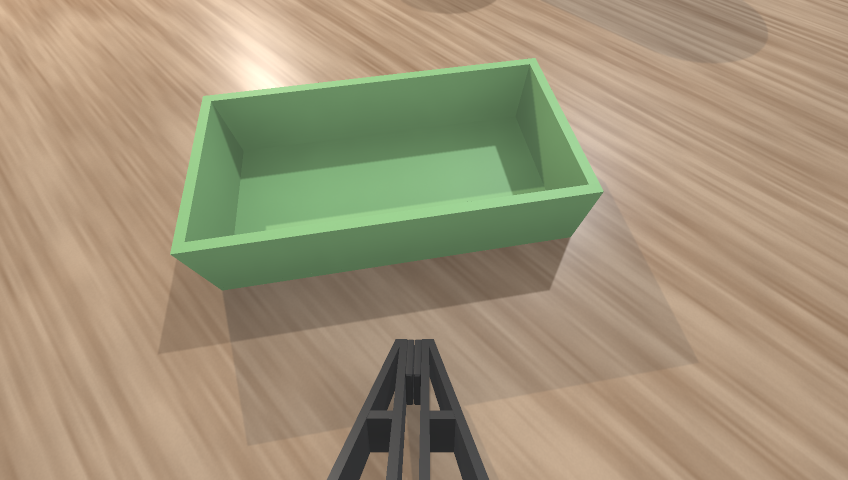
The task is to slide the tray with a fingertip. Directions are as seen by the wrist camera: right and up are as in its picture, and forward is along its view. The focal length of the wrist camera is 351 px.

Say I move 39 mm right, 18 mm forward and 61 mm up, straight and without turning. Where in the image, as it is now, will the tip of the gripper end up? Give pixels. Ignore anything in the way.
(511, 189)

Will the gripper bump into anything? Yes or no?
Yes

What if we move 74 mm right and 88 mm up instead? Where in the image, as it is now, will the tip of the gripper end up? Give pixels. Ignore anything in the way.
(622, 105)
